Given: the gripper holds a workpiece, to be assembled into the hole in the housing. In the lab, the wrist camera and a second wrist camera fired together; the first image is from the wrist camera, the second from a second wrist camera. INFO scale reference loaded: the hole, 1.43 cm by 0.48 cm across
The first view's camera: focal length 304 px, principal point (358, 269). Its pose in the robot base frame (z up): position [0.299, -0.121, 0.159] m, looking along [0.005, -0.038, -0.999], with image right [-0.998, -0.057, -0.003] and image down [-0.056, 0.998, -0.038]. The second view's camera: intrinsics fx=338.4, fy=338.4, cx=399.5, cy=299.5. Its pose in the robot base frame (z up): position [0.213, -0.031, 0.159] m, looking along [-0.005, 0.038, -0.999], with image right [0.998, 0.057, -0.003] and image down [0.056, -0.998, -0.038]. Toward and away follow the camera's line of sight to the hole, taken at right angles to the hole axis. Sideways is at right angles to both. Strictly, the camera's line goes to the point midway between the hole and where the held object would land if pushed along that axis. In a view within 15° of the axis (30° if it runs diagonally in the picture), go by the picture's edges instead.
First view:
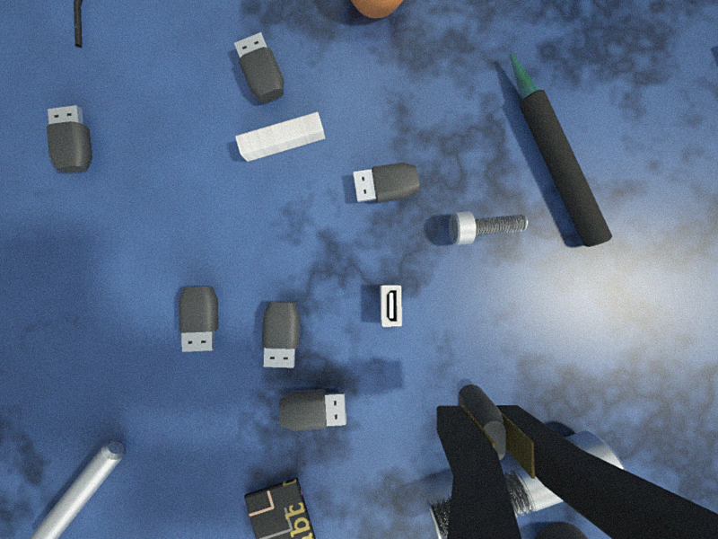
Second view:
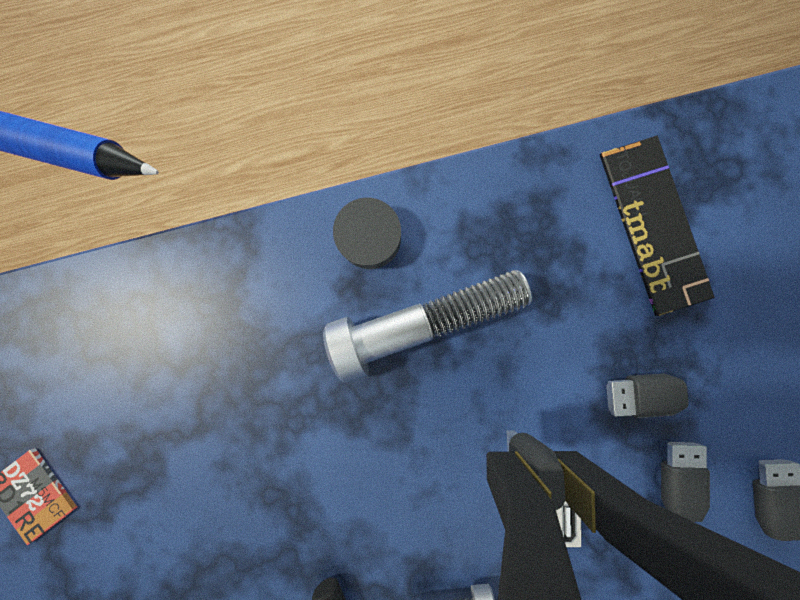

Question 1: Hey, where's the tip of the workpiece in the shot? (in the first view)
(462, 395)
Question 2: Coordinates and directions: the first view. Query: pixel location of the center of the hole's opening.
(391, 305)
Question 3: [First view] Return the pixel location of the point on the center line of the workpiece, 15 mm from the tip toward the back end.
(476, 415)
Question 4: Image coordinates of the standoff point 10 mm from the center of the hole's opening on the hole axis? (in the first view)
(394, 307)
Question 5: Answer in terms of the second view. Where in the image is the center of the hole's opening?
(569, 523)
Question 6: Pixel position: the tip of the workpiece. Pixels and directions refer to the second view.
(513, 450)
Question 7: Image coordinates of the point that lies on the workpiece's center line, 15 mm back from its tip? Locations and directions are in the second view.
(530, 465)
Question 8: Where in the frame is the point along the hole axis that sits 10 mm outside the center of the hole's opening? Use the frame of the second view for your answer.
(582, 540)
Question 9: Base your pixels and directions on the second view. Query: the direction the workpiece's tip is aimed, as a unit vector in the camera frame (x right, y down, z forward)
[-0.02, 0.12, 0.99]
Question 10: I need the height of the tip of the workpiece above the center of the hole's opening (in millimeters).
14.8
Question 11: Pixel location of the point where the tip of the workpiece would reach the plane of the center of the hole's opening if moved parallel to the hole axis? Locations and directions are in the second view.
(501, 435)
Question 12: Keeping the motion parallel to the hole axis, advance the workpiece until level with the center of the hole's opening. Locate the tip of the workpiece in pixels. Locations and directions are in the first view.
(451, 383)
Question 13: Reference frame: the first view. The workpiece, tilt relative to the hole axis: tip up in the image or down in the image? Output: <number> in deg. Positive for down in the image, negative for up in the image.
-5
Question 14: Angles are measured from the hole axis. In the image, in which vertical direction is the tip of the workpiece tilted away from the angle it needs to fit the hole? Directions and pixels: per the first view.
Up
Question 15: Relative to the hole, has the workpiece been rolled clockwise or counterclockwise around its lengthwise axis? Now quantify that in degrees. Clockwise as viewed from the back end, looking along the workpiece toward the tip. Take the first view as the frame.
0°
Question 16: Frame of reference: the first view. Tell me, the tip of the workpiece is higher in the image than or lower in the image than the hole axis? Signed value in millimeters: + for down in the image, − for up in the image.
34.5
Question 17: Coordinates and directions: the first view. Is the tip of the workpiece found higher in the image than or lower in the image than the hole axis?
lower
